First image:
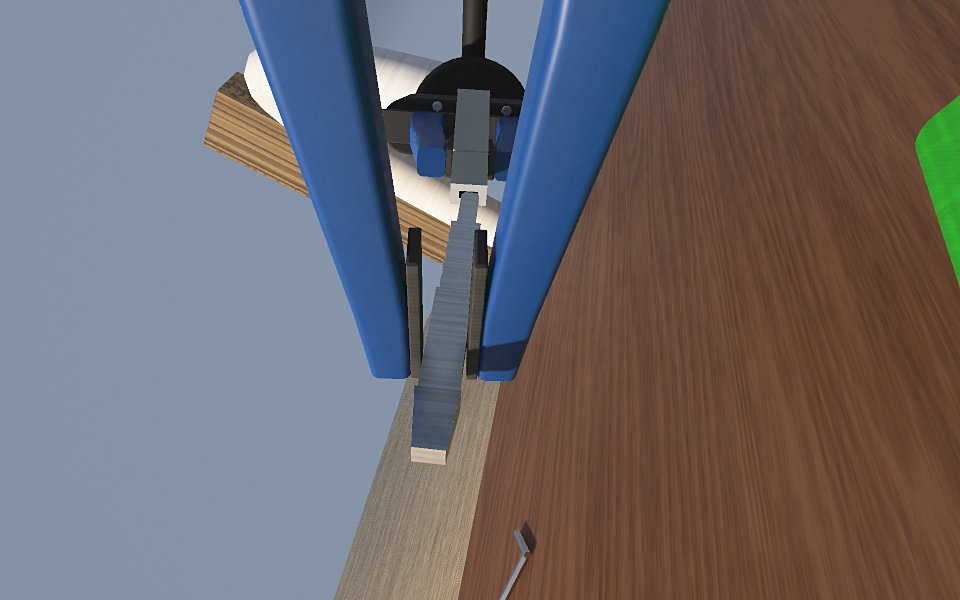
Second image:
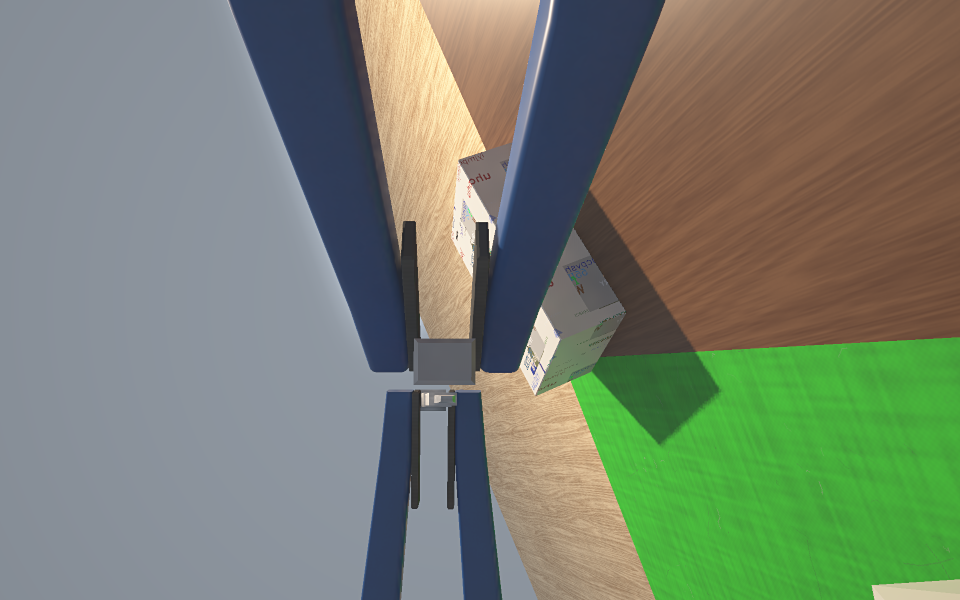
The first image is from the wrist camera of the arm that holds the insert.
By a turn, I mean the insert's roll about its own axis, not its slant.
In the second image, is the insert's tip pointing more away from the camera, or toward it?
Toward
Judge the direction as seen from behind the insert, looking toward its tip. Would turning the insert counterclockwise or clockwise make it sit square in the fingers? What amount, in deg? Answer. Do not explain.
0.3 degrees counterclockwise
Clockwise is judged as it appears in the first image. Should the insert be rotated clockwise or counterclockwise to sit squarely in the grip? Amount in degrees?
0.3 degrees counterclockwise
